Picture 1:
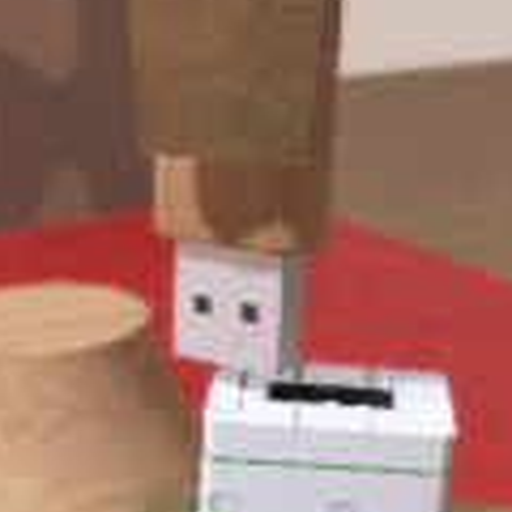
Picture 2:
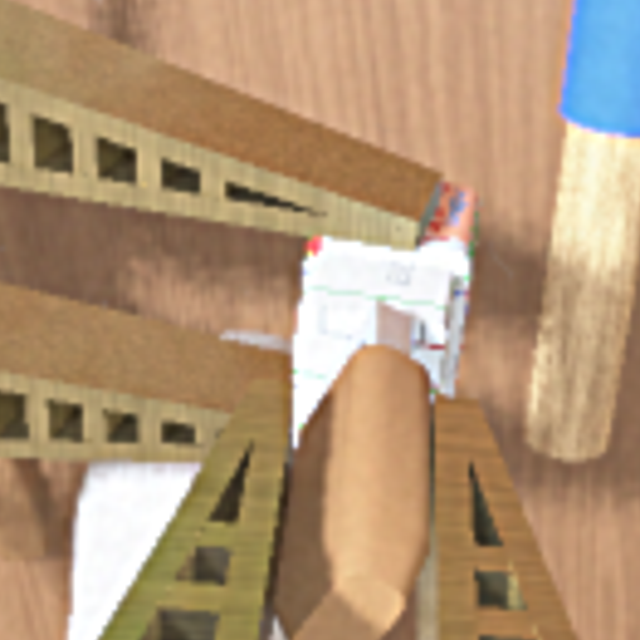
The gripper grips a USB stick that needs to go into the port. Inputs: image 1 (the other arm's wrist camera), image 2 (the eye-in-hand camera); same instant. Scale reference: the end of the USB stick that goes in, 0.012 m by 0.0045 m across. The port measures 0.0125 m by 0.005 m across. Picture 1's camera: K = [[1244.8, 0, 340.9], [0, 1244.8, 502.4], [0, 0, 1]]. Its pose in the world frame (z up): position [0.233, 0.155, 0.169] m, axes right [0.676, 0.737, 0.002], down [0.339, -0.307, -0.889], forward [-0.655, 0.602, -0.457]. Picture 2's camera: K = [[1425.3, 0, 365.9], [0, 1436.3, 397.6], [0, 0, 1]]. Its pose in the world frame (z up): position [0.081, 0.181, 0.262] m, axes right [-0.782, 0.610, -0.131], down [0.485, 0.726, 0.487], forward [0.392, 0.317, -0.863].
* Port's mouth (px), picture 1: (331, 395)
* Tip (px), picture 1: (235, 361)
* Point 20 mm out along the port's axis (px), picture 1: (345, 198)
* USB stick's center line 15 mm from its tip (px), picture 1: (242, 209)
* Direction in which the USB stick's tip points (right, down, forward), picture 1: [-0.07, 0.93, 0.37]
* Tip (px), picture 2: (367, 346)
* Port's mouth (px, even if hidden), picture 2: (364, 405)
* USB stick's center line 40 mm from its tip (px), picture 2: (348, 592)
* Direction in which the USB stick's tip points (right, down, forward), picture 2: [0.04, -0.56, 0.83]
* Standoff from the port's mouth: 3 mm
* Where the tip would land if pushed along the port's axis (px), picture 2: (370, 332)
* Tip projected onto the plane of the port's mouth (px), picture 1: (234, 389)

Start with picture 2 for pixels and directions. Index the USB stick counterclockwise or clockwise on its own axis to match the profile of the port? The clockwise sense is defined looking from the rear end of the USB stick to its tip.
Counterclockwise

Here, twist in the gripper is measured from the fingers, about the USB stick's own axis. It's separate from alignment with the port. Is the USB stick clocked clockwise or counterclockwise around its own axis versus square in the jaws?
Clockwise

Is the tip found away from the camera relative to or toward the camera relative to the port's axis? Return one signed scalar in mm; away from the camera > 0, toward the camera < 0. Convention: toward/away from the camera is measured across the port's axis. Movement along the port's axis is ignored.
-10

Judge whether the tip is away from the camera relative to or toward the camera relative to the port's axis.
Toward

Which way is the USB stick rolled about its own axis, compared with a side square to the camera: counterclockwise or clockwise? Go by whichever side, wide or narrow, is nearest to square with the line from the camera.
Clockwise

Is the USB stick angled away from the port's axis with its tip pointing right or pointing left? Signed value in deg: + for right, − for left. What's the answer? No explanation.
-5

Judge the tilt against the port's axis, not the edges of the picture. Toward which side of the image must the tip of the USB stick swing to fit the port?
Right
